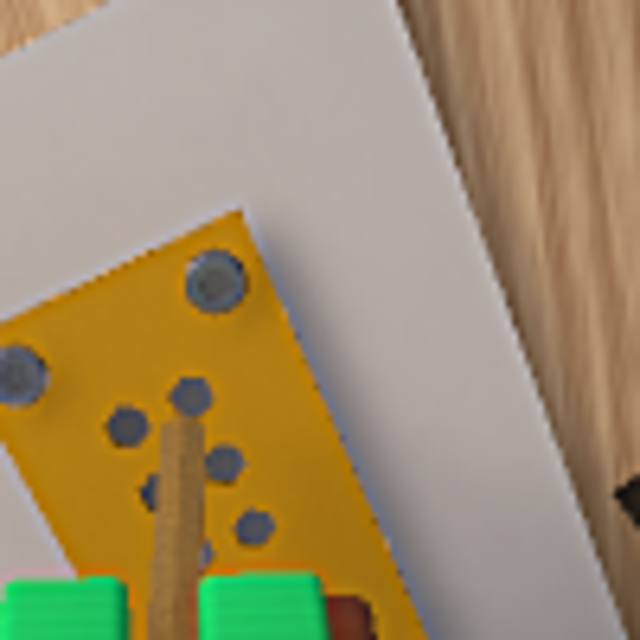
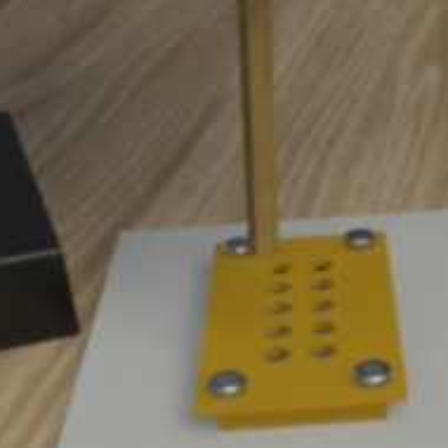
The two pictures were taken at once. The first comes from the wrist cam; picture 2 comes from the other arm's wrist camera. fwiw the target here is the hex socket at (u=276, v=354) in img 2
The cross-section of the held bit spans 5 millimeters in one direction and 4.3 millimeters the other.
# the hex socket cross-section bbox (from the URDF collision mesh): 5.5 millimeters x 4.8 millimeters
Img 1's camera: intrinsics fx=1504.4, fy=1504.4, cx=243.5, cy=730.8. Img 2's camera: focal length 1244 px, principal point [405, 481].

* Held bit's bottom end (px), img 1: [183, 435]
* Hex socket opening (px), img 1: [191, 398]
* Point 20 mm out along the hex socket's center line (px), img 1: [195, 458]
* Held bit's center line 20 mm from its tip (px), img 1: [179, 528]
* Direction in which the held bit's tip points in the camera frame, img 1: [-0.02, -0.58, 0.81]
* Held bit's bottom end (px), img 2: [263, 254]
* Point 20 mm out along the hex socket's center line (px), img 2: [264, 248]
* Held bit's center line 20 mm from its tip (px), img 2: [259, 131]
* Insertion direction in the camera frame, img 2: [0.04, 0.82, 0.57]
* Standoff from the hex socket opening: 20 mm
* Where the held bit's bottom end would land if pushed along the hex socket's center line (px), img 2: [276, 362]
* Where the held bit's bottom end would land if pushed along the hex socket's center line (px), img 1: [180, 376]
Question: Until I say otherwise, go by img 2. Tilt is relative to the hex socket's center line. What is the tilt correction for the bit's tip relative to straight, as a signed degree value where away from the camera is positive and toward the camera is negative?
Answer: +4°
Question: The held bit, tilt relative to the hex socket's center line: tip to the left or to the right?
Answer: Left
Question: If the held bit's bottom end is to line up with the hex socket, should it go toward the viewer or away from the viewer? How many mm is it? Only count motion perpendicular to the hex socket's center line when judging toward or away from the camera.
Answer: 3 mm away
